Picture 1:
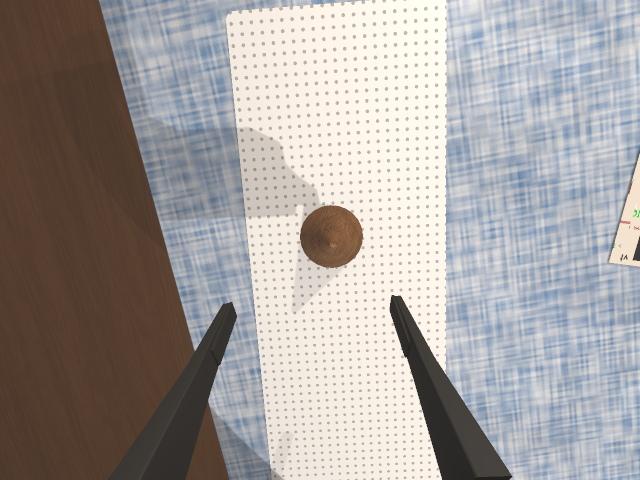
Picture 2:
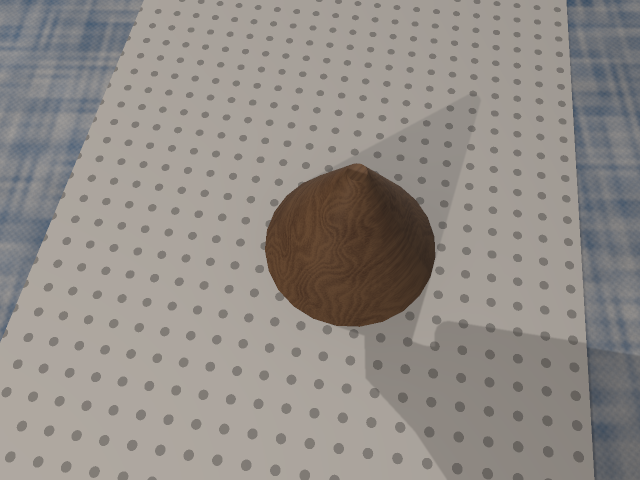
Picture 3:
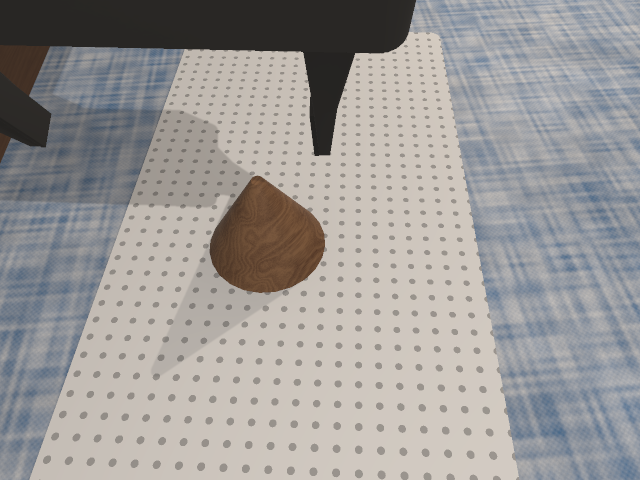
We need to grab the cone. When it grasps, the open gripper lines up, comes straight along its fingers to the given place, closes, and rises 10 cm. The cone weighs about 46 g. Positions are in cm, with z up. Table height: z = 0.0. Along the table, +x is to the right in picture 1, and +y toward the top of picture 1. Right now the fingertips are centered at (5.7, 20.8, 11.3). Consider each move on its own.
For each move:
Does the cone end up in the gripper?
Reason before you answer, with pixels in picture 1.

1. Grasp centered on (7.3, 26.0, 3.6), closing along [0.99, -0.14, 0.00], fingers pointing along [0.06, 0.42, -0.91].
Open fingertips: (278, 213) and (385, 229)
Their height above the table: 3.6 cm
Way in: clear.
The fingers overlap it by 2.4 cm from their tips.
They only catch its edge, so the first finger pushes it aside.
Answer: No.

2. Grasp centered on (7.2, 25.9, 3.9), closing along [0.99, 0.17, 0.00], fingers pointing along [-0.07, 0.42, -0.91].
Open fingertips: (277, 231) and (385, 213)
Their height above the table: 3.9 cm
Way in: clear.
The fingers overlap it by 2.1 cm from their tips.
They meet a corner or a slope.
That's too steep for friction to hold.
Answer: No.
